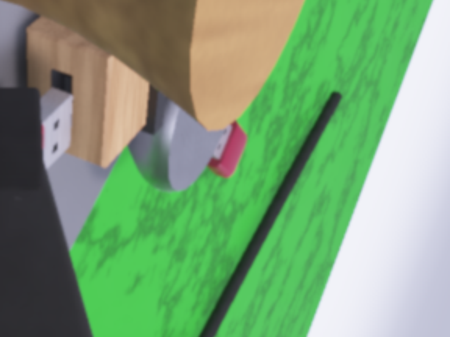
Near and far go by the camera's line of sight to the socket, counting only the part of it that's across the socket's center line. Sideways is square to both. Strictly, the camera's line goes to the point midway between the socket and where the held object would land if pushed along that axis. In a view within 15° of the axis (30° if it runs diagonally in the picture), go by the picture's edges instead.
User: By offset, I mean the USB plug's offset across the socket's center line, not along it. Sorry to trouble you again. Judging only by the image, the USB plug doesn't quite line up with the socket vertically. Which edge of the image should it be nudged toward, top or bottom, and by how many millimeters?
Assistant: Top, 2.5 mm
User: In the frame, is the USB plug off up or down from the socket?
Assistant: down
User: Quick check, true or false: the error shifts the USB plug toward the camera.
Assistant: True
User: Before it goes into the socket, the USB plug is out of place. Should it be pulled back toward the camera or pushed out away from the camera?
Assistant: Pushed out
